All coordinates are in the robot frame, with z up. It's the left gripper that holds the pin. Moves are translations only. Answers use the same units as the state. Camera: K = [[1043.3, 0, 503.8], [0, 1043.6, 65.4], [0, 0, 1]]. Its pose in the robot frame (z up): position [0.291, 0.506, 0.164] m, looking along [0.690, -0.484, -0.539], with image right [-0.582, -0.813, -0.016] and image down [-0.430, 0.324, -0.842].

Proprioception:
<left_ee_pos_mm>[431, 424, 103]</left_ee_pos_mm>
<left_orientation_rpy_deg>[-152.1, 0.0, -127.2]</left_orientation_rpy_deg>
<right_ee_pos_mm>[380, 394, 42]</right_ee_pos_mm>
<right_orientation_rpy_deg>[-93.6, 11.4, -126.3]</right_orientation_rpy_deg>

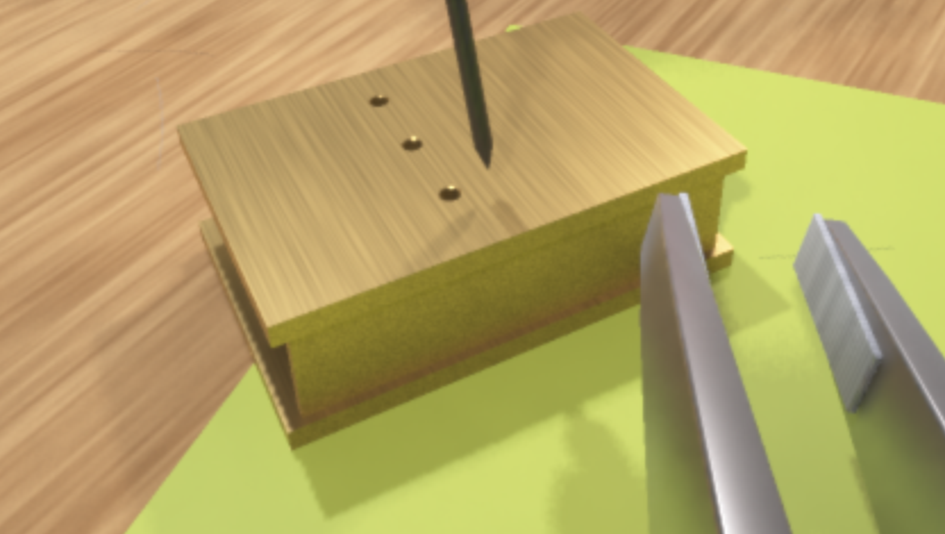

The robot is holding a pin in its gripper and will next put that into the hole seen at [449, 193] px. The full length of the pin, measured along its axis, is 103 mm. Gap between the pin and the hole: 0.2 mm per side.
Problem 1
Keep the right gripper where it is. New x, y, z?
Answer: [380, 394, 42]

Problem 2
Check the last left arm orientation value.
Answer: [-152.1, 0.0, -127.2]
